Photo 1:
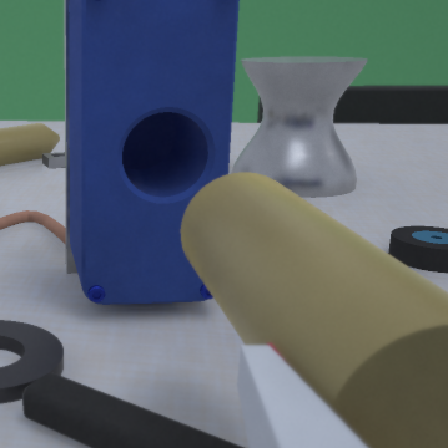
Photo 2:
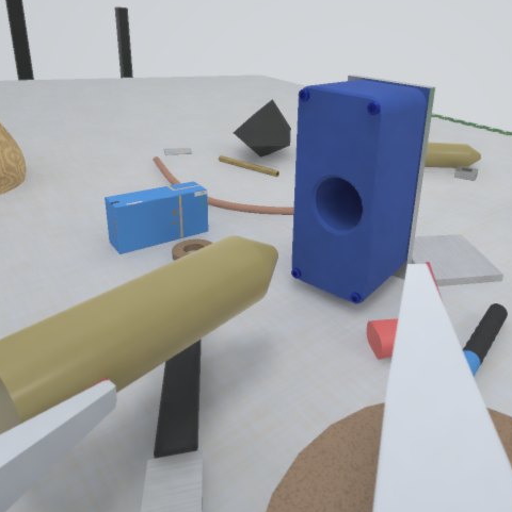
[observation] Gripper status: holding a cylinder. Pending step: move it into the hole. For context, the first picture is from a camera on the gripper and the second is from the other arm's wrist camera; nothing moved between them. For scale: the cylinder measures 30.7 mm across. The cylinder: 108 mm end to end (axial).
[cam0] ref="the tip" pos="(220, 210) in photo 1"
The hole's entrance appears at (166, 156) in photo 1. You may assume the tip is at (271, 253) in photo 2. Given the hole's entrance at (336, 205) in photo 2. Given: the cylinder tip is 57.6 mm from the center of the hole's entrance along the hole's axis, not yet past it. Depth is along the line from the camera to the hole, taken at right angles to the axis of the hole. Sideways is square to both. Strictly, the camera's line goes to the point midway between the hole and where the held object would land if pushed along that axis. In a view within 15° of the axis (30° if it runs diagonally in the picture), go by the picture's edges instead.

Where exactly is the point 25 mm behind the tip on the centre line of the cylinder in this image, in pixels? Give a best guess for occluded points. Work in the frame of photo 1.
(247, 237)

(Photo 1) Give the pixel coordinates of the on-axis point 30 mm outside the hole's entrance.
(186, 173)

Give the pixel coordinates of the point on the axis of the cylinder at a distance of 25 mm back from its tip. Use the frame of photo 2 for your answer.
(230, 275)

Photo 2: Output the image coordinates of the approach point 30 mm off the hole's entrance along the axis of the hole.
(303, 222)

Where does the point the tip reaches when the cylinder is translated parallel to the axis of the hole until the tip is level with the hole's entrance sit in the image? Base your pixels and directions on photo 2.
(340, 215)

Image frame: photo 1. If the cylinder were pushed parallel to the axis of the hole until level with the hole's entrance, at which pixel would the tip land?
(173, 170)

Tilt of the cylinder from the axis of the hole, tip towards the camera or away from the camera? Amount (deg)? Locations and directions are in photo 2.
1° towards

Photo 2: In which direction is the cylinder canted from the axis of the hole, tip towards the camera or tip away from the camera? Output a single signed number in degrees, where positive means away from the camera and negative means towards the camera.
-1

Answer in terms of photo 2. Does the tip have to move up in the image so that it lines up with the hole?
yes

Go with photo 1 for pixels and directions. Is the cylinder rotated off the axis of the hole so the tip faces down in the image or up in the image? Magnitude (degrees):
1° up
